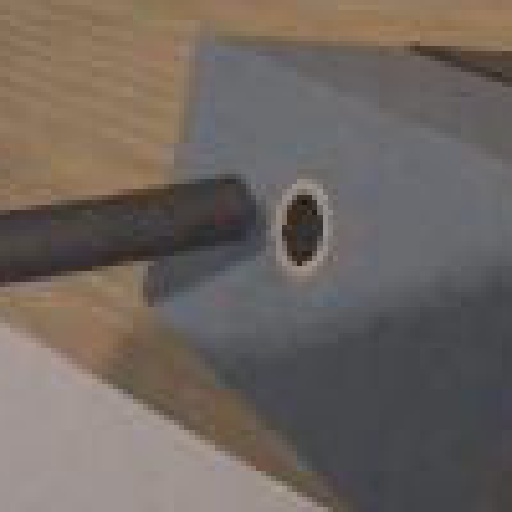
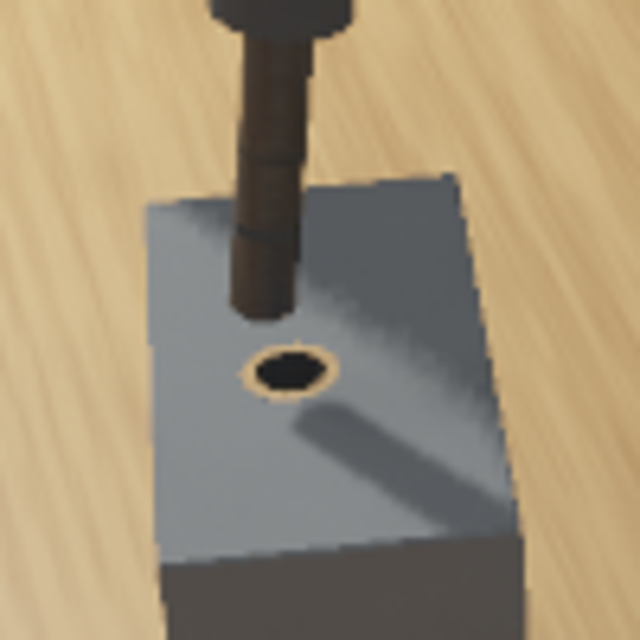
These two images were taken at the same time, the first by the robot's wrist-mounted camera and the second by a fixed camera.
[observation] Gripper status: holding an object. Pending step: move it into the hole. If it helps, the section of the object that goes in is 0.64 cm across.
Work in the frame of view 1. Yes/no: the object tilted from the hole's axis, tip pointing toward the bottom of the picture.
no

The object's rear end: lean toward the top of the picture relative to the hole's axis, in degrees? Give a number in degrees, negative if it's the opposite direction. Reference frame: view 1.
-10

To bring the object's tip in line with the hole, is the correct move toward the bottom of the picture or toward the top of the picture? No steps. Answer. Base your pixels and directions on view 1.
down

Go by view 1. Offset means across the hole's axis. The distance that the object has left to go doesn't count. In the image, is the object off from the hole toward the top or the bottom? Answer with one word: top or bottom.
top
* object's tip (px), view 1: (242, 206)
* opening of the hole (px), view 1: (302, 228)
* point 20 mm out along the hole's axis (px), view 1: (120, 226)
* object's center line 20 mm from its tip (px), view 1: (49, 241)
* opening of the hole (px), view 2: (290, 371)
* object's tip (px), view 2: (261, 312)
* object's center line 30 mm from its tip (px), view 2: (280, 10)
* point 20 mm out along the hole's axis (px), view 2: (268, 189)
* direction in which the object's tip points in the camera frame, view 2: [-0.12, 0.78, 0.61]
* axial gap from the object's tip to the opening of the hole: 7 mm
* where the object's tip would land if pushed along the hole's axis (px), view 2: (270, 376)
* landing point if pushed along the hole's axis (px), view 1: (304, 207)

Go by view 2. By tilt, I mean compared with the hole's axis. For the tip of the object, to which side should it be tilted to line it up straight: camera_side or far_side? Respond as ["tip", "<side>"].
["tip", "far_side"]

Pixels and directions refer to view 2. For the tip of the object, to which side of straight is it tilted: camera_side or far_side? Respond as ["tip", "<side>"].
["tip", "camera_side"]
